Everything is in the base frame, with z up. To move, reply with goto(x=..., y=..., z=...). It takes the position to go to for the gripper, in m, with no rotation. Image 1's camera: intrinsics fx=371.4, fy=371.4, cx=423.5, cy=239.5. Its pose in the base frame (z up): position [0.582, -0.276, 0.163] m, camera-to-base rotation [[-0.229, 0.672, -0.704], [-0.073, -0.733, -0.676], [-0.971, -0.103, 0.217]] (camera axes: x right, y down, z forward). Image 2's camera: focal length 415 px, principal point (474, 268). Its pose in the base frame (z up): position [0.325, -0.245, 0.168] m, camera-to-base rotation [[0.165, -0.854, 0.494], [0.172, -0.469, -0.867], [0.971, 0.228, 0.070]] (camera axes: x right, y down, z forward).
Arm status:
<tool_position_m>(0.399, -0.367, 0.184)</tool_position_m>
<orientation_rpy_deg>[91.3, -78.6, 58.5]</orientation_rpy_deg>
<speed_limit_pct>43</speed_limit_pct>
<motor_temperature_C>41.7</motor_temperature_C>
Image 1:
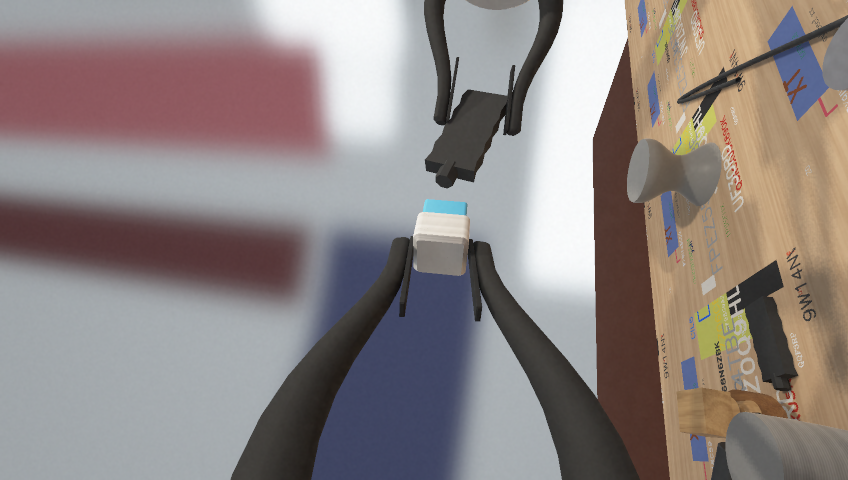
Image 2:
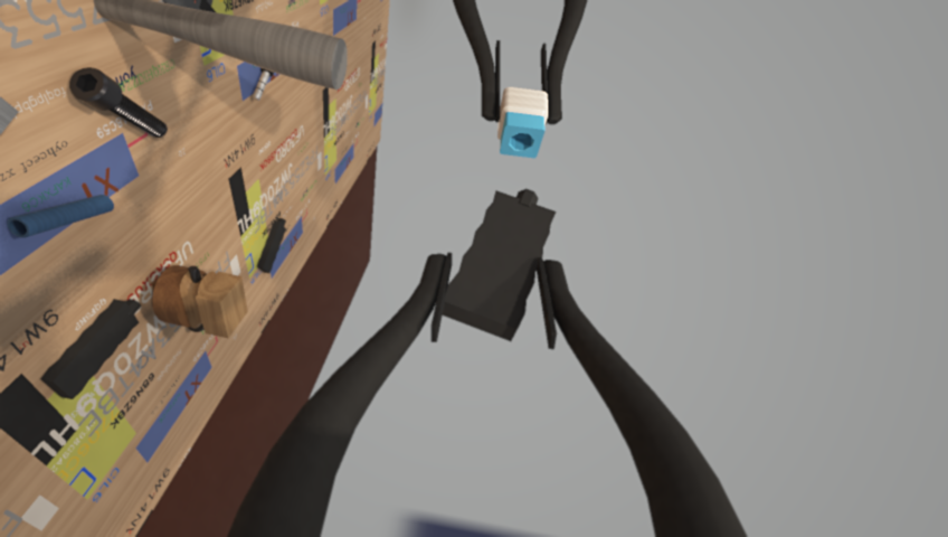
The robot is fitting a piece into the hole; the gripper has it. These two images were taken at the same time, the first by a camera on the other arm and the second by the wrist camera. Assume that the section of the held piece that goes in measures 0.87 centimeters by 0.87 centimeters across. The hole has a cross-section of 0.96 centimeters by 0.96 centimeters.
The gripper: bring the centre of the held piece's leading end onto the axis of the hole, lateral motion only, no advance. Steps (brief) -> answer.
Now at (0.399, -0.367, 0.184)
Move by (0.000, 0.002, -0.003)
x: 0.399 + 0.000 = 0.399
y: -0.367 + 0.002 = -0.365
z: 0.184 - 0.003 = 0.181
Answer: goto(x=0.399, y=-0.365, z=0.181)
